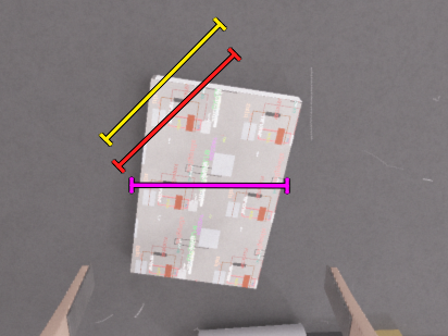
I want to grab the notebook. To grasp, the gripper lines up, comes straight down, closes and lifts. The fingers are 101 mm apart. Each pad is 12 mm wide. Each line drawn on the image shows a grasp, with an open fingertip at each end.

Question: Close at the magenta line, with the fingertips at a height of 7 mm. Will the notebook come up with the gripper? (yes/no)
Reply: yes
